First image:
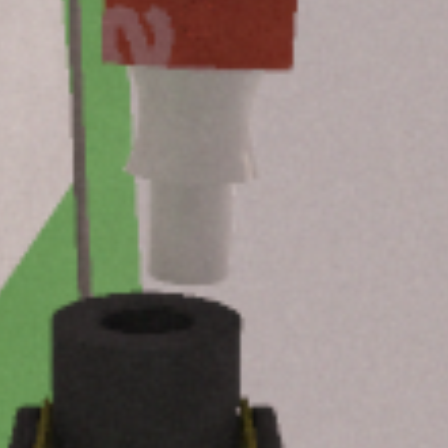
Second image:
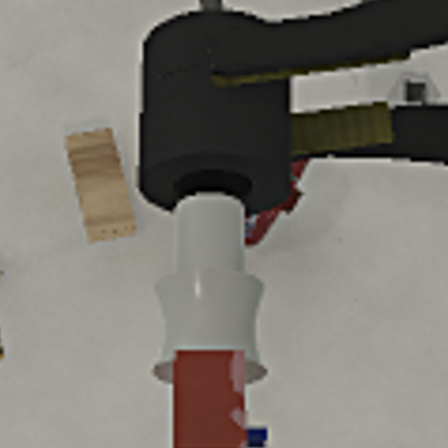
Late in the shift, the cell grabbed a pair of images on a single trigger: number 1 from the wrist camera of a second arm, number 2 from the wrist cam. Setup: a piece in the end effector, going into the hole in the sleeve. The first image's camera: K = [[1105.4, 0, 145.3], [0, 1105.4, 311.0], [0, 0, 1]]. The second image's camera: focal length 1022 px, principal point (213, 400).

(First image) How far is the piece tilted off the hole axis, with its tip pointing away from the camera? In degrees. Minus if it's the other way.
1
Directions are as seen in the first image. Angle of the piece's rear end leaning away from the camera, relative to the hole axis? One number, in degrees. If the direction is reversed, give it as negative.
-1
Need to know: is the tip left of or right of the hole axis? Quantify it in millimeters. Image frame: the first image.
5.4 mm right
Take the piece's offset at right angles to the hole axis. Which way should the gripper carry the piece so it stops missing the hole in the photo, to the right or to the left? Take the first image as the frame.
It should carry it to the left.
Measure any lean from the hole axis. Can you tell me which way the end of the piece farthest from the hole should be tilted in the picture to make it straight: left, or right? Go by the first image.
Left
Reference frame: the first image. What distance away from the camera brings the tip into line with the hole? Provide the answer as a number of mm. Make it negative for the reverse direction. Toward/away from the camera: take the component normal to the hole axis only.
-0.4
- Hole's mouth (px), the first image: (145, 318)
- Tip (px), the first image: (188, 274)
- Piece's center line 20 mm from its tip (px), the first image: (195, 115)
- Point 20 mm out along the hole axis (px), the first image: (145, 163)
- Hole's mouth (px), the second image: (214, 188)
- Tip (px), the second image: (209, 208)
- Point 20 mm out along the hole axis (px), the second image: (212, 307)
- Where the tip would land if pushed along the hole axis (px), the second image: (210, 173)
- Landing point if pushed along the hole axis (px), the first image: (187, 317)
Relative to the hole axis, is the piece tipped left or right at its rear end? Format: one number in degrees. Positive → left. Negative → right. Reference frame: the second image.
-1
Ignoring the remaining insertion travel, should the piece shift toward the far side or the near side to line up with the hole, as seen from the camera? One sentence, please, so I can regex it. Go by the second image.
It should shift toward the far side.
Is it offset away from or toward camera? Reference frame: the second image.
Toward
